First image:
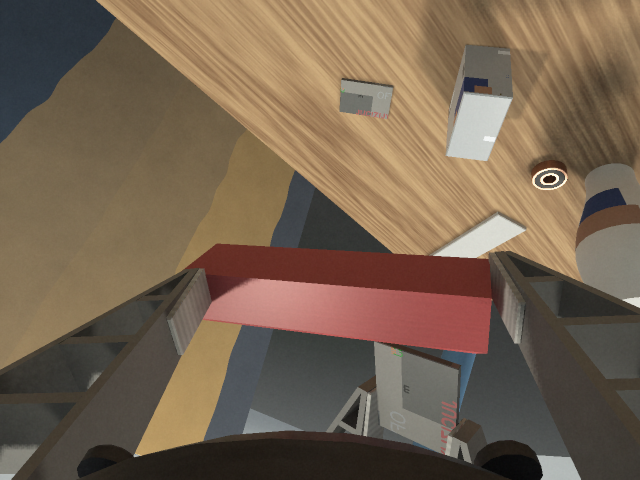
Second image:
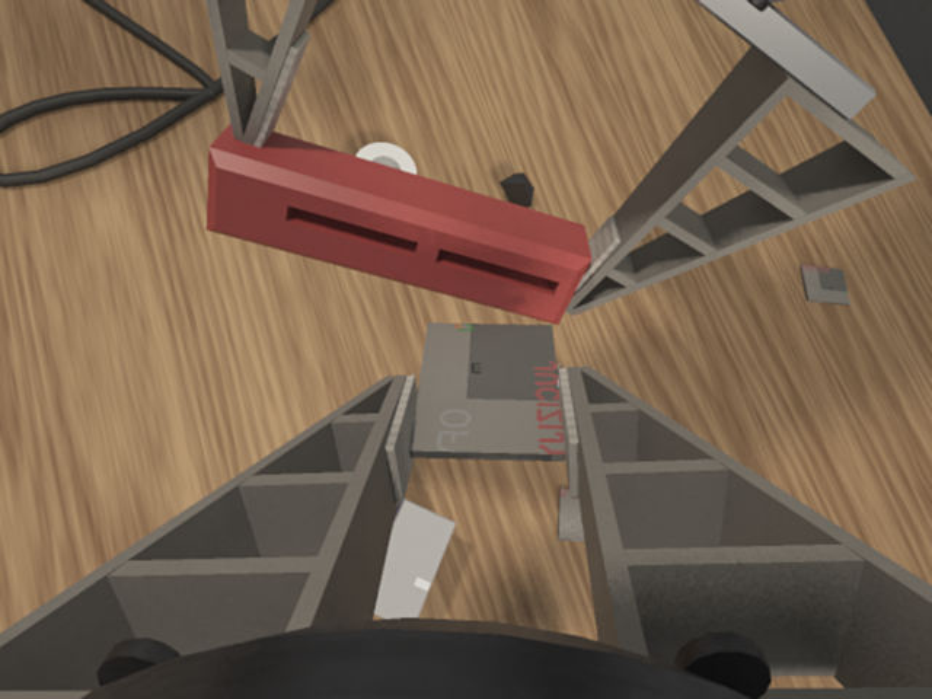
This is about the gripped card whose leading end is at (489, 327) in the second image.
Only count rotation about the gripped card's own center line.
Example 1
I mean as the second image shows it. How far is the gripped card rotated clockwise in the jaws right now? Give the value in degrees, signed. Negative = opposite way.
5
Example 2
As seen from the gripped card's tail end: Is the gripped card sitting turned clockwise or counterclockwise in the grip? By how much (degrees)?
5° clockwise
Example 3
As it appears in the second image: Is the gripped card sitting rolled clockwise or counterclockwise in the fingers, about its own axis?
Clockwise
